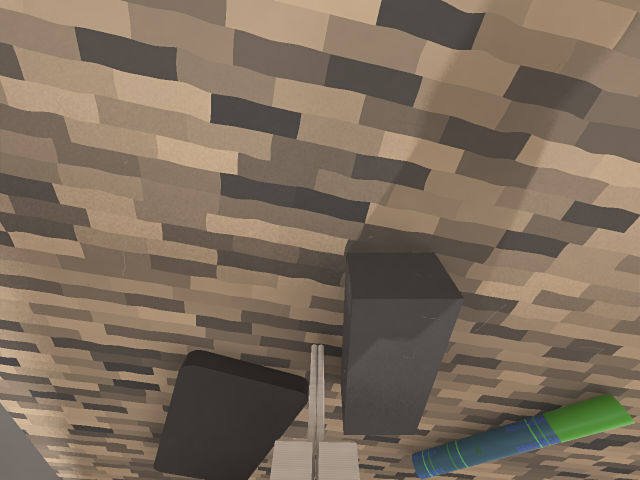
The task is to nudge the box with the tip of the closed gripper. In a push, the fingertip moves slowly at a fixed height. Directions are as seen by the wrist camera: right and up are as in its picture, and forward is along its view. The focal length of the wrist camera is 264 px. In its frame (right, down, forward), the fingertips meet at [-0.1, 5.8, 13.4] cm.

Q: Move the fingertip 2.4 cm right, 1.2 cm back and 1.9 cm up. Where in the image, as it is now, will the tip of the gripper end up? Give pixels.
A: [370, 323]

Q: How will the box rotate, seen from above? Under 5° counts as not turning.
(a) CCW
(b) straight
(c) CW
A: c
